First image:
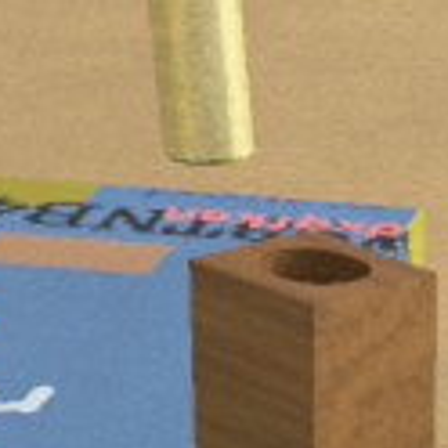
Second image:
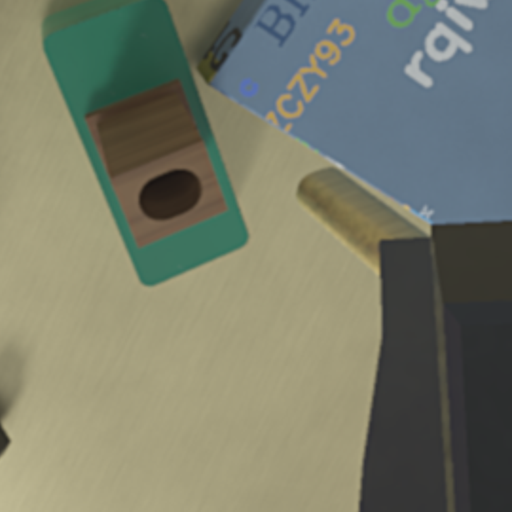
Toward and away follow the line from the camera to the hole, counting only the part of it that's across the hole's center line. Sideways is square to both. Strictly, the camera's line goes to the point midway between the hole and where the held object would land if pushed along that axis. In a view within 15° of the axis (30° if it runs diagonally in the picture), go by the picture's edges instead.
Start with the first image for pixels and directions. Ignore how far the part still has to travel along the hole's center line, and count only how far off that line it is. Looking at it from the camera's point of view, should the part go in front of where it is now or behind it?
front

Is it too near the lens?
No

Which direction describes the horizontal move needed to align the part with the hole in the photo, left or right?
Right

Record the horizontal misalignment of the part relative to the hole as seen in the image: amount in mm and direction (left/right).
11.0 mm left

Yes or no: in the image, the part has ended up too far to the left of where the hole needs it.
Yes

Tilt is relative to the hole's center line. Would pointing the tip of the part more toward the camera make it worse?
Yes

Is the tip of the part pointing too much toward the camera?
Yes

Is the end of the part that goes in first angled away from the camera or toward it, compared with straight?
toward

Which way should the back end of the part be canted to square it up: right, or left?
It should be canted right.

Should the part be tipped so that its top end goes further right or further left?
right

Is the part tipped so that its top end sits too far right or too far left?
left
